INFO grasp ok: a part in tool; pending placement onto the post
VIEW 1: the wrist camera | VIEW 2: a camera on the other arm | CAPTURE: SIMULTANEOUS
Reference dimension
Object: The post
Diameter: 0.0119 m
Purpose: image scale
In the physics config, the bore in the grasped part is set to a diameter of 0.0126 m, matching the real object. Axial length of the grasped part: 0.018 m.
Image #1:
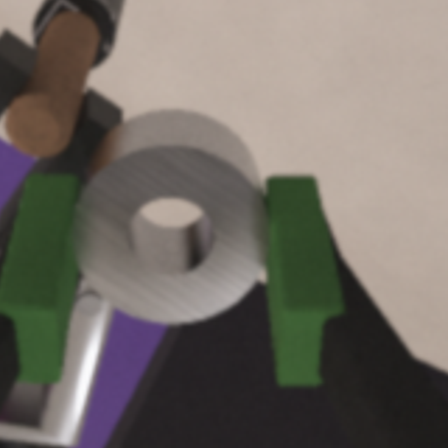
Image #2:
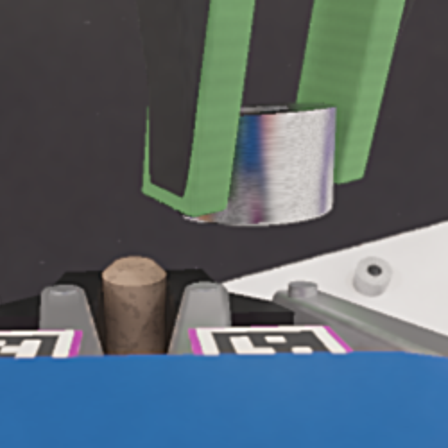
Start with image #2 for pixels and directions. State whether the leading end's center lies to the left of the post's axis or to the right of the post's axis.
Right
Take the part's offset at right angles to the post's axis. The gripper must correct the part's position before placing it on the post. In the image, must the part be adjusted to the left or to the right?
To the left
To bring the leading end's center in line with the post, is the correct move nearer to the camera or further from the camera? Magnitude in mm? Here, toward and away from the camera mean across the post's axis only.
10 mm nearer
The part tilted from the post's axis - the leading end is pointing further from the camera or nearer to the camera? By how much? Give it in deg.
3° nearer
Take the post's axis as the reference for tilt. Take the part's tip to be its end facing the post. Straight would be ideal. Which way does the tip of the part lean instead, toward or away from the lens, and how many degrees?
Toward the lens, 3°
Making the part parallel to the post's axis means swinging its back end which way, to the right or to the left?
Right
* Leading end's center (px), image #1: (172, 192)
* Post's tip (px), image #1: (36, 130)
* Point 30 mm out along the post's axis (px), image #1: (7, 208)
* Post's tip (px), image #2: (133, 264)
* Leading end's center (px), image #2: (252, 207)
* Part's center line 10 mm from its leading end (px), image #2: (252, 154)
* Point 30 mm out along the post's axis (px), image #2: (131, 96)
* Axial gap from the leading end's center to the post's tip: 8 mm
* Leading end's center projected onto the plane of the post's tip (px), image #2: (250, 248)
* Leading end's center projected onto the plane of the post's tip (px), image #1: (173, 171)
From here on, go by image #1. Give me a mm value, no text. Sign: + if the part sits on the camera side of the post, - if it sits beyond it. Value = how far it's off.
-3
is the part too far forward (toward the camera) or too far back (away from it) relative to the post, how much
too far back, 3 mm
